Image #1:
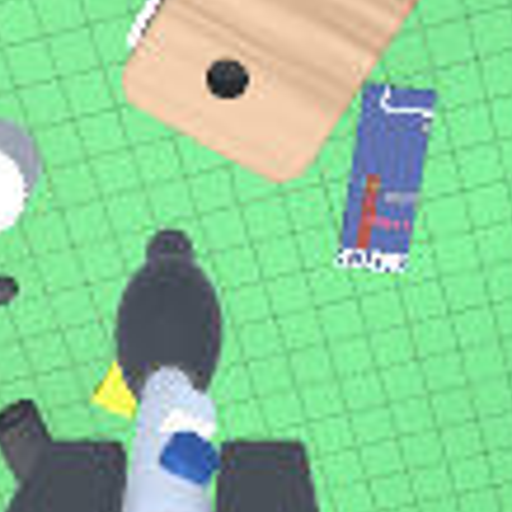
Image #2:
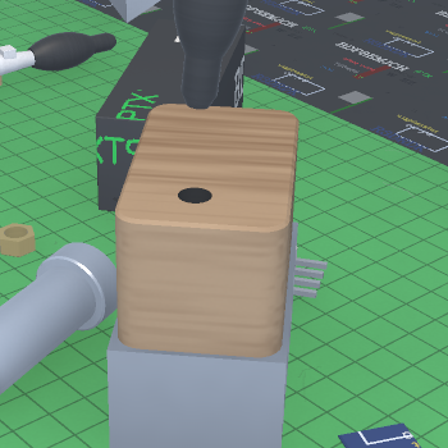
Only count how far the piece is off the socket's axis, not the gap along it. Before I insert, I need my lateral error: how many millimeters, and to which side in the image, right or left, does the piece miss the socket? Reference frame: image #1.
3.7 mm, left
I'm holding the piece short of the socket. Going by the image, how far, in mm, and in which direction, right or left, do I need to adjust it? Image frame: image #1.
3.7 mm, right
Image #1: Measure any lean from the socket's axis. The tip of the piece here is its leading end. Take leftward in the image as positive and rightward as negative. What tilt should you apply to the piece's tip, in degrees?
-6°
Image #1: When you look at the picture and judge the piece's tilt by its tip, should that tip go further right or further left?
The tip should go further right.
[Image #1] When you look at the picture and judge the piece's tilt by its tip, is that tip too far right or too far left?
The tip is too far left.
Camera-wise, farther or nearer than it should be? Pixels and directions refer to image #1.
Farther
